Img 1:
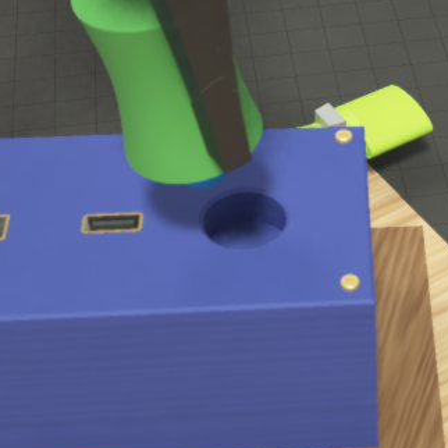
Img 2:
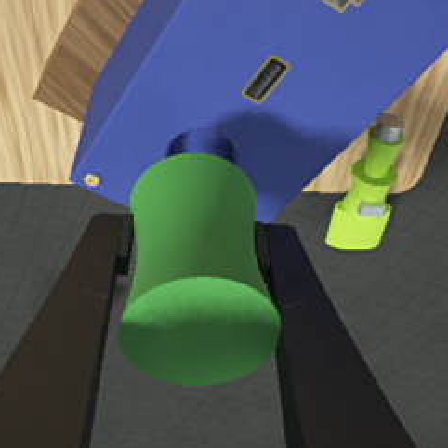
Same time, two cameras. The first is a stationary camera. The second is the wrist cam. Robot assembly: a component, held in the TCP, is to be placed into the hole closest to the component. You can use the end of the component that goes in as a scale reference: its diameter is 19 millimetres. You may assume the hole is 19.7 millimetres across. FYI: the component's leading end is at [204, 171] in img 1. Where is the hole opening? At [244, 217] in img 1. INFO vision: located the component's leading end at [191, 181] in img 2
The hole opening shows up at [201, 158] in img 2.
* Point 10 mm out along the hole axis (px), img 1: [241, 186]
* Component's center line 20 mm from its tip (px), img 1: [183, 102]
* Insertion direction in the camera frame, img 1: [-0.03, 0.74, 0.68]
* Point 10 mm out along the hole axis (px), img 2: [201, 181]
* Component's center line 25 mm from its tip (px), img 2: [195, 246]
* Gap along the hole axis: 0.0215 m
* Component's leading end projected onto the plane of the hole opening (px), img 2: [193, 131]
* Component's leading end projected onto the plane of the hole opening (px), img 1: [213, 239]
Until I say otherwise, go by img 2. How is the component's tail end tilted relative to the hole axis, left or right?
Right
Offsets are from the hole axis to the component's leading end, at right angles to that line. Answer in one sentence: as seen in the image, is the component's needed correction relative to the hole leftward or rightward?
Its needed correction is rightward.
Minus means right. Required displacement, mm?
-2.5 mm
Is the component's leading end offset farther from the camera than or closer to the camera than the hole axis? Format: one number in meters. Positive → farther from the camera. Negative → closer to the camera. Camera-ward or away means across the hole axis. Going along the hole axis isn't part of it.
-0.0096
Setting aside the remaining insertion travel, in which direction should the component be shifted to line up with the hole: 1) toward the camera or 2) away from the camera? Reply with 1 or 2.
2
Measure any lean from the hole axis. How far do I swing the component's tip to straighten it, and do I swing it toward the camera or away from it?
7°, toward the camera
